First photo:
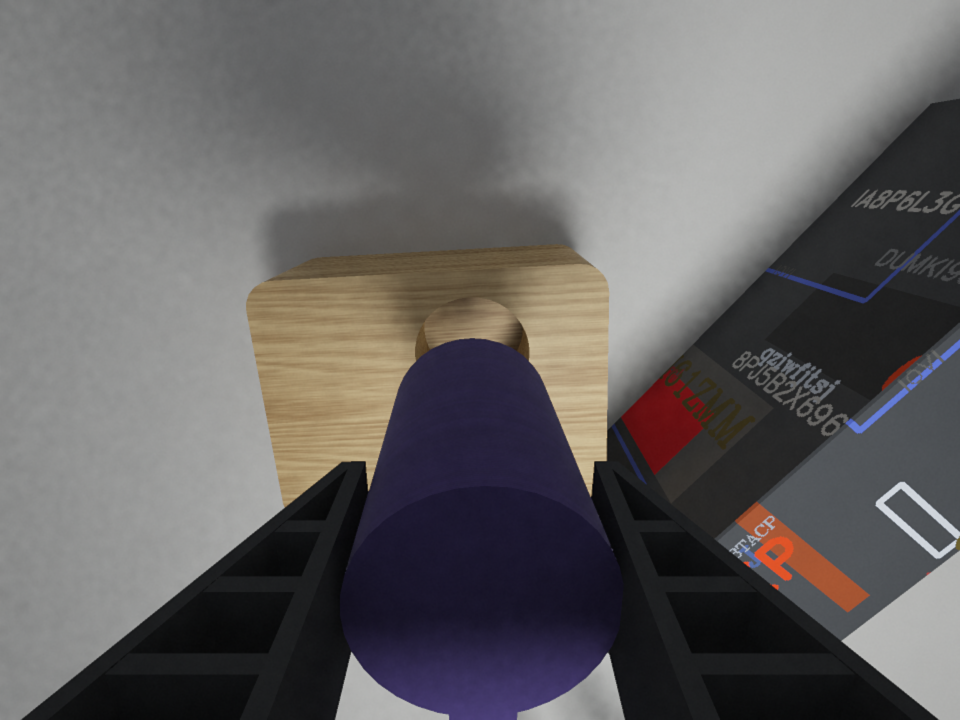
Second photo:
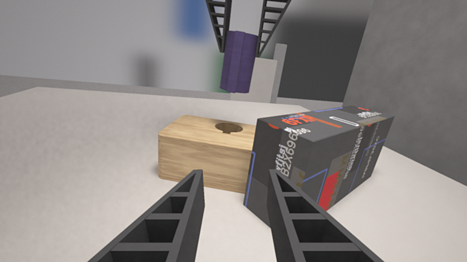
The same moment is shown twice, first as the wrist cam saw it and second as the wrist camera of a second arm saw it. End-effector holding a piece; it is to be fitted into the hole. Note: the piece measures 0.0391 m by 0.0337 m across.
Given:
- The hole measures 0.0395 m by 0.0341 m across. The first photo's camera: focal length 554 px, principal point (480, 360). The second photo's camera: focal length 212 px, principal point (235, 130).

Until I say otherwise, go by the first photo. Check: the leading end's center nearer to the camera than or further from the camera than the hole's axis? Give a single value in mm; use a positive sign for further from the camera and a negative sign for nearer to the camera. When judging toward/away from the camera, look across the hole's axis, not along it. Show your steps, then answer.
The first photo: leading end at (472, 412), hole at (472, 353)
The second photo: leading end at (234, 89), hole at (229, 127)
Let g be the gap along the axis, d the offset away from the first photo's camera, and s the offset to the right in the first photo
s ≈ 0.7 mm
In the first photo it looks 12.8 mm out along the axis: 0.3 g + 0.95 d - 0.01 s = 12.8
In the second photo it looks 43.1 mm out along the axis: 0.95 g - 0.32 d - 0.07 s = 43.1
Solving: g = 45.2 mm, d = -0.8 mm
=> -0.8

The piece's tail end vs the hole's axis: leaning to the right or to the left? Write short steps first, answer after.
Leading end at (472, 412)
50 mm back along its center line: (480, 563)
If it were straight, that would be at (466, 563)
The difference has a component of 14.7 px to the right
At about 7.51 px/mm, that's 14.7 / 7.51 = 2.0 mm
Its tail end leans asin(2.0 / 50) = 2° that way, so its leading end points to the left
=> Right

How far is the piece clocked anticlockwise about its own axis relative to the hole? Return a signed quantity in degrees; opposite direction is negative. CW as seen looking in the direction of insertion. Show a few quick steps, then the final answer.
Across its leading end, its midline runs from (395, 413) to (548, 411)
Matched to the hole, that would run from (395, 417) to (548, 407)
So it's rolled about 3° clockwise
=> -3
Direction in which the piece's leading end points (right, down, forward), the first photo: [-0.04, -0.31, 0.95]
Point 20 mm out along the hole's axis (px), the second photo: (230, 111)
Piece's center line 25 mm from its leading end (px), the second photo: (238, 67)
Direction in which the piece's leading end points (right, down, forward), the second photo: [-0.16, 0.93, 0.34]
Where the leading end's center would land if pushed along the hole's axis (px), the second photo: (229, 127)
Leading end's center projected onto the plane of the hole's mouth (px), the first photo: (474, 350)
